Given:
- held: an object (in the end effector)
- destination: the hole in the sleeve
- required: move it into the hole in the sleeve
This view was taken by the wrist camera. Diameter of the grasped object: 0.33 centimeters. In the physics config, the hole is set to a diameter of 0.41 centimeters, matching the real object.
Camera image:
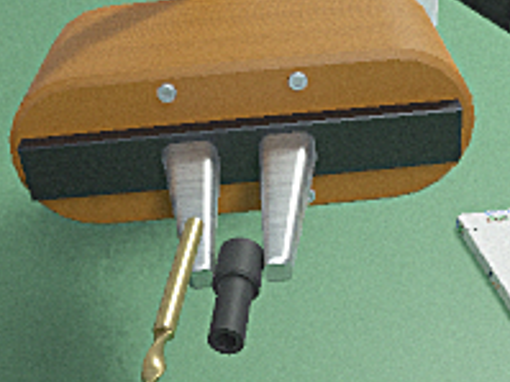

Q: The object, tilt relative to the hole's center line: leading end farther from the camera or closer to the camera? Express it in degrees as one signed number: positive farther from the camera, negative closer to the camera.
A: -1
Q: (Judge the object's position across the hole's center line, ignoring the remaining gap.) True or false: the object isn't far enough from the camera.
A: True
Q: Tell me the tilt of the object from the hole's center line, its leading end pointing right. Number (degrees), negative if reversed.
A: 1
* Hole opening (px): (225, 341)
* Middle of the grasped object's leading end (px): (195, 223)
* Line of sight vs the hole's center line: 47 deg
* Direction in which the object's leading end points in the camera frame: [-0.02, -0.51, 0.86]
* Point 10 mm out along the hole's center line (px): (219, 380)
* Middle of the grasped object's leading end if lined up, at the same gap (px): (224, 351)
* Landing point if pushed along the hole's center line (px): (197, 214)
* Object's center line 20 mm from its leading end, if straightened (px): (172, 305)
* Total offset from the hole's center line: 30.7 mm
